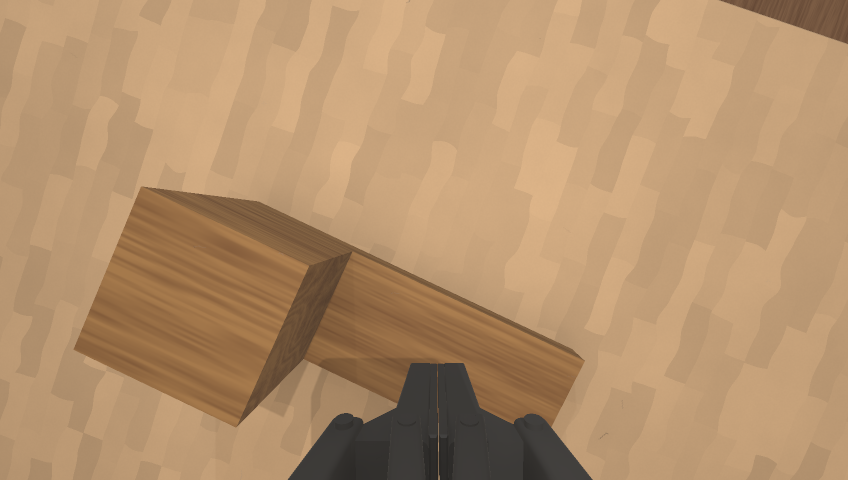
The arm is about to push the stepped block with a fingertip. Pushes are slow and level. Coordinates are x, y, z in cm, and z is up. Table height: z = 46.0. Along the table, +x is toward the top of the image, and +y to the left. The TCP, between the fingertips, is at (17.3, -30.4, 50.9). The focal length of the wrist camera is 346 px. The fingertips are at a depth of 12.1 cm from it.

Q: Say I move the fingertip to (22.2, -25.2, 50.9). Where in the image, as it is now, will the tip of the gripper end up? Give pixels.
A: (288, 253)

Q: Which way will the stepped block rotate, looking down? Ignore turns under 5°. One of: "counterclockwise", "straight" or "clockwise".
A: counterclockwise

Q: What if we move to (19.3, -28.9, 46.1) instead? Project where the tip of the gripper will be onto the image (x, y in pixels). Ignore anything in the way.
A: (407, 304)
